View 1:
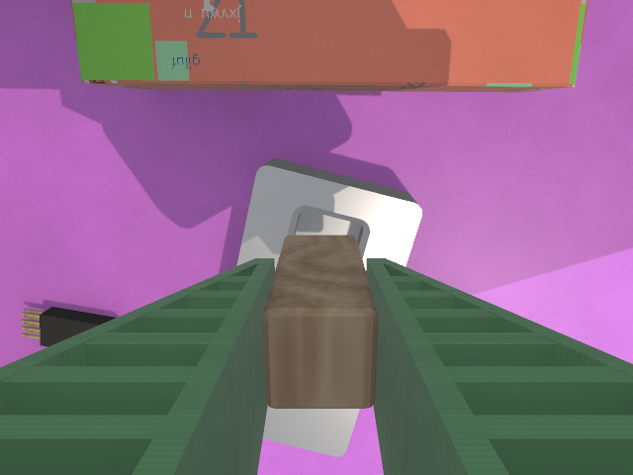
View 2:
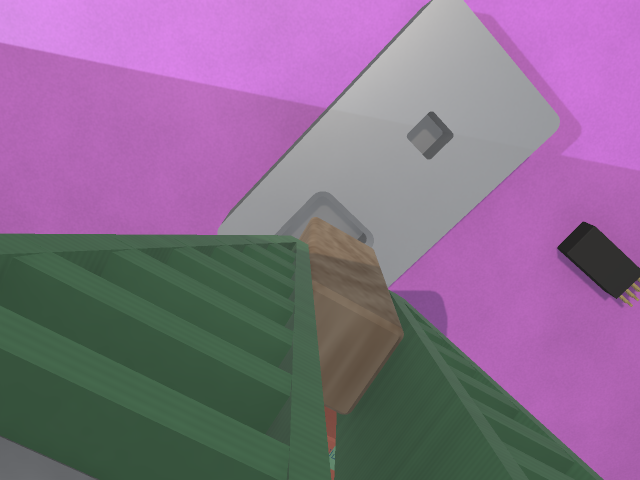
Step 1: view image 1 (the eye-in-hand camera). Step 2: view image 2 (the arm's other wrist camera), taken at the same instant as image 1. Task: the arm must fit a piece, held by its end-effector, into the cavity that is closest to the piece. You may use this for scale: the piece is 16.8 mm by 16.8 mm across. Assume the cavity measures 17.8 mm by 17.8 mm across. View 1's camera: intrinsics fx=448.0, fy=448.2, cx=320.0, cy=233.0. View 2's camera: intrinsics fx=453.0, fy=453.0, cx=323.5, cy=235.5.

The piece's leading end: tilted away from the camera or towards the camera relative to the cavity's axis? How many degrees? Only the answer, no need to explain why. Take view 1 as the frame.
0°
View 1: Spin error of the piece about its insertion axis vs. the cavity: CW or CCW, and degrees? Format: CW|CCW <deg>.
CCW 14
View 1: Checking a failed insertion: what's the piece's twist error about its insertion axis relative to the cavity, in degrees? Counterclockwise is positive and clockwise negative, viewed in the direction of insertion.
14°
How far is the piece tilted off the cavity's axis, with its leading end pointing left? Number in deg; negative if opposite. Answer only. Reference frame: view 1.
3
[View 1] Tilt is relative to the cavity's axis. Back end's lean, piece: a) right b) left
a
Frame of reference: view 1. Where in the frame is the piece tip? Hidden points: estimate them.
(320, 268)
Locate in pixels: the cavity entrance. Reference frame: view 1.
(324, 249)
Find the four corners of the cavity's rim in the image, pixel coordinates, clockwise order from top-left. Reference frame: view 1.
(299, 210), (365, 226), (347, 287), (284, 271)
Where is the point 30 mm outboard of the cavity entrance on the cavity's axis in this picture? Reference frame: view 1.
(318, 293)
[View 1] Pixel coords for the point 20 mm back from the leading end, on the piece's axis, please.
(320, 303)
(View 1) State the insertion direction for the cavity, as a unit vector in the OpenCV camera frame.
[0.05, -0.27, 0.96]
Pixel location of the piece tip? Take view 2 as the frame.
(326, 262)
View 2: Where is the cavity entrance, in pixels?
(323, 241)
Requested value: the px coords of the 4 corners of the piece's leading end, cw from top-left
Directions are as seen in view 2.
(314, 219), (371, 251), (337, 303), (282, 273)
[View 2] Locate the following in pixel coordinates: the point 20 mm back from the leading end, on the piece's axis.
(327, 295)
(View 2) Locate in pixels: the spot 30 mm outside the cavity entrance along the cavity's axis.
(329, 286)
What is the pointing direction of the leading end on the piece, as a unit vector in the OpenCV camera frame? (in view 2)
[0.00, -0.27, 0.96]
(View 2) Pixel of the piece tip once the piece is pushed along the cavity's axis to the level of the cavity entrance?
(323, 242)
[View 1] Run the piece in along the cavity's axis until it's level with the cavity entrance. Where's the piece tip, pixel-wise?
(323, 249)
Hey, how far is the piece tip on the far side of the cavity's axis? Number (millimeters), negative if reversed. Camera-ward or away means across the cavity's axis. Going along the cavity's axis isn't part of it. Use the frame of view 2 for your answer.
0
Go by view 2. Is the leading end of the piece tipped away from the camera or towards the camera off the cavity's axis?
Away
